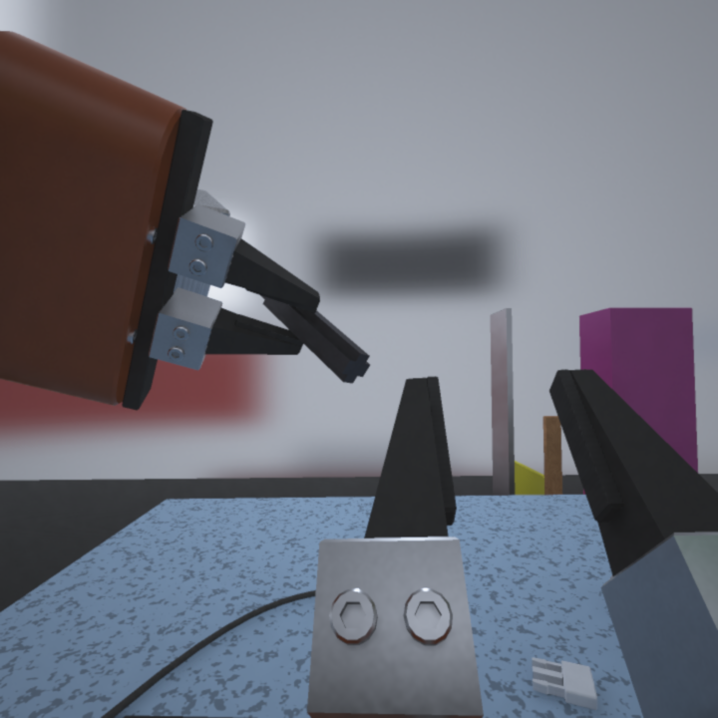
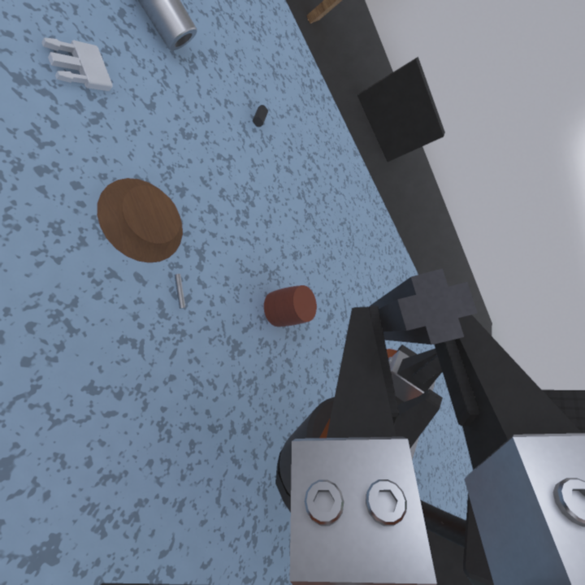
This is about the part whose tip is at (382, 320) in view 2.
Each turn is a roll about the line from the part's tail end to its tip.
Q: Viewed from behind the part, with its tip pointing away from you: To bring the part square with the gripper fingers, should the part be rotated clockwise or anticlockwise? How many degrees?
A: 11.3° clockwise
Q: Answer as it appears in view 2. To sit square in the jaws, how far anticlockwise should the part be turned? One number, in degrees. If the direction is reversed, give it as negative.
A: -11.3
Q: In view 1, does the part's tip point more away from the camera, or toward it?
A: Toward
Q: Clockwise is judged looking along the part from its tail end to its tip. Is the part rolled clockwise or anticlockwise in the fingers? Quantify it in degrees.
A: 11.3° anticlockwise
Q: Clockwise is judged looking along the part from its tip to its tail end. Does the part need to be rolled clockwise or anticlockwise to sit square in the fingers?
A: Anticlockwise
